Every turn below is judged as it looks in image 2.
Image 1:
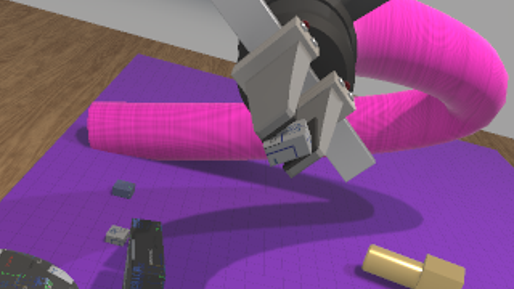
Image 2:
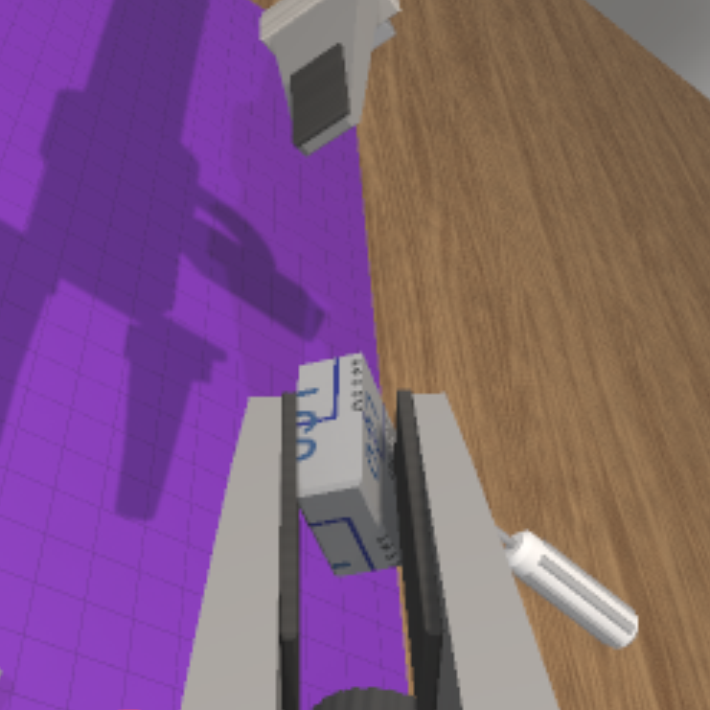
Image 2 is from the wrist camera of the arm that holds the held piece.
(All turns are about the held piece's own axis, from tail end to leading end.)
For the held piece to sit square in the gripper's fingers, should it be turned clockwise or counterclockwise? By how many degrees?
18° clockwise
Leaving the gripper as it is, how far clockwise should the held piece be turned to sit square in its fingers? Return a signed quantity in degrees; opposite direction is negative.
18
